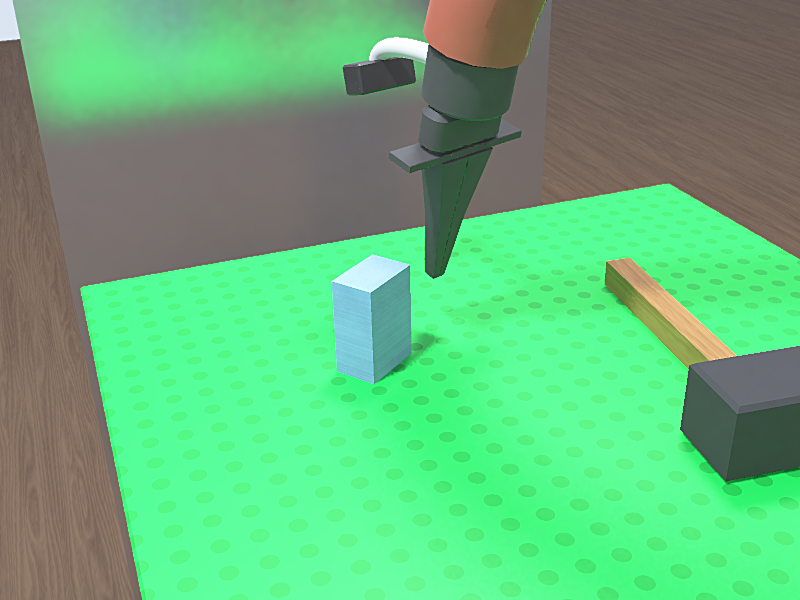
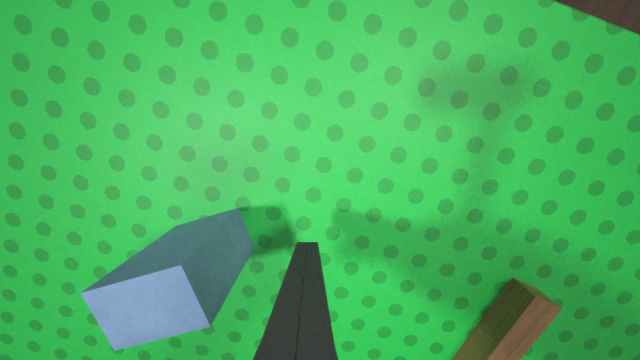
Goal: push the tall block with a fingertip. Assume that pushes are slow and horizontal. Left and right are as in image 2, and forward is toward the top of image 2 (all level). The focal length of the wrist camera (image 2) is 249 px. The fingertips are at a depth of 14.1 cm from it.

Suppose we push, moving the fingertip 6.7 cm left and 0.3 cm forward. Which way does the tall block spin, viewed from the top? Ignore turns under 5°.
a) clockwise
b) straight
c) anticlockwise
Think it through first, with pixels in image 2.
The push goes from [307, 247] to [189, 242].
In image 2, it goes mostly left.
The center of mass is at [189, 264]. Projected to the push's height, it's at [183, 270].
The push's line passes above the center of mass.
Pushing left, above the center of mass, turns it counterclockwise.
Answer: c
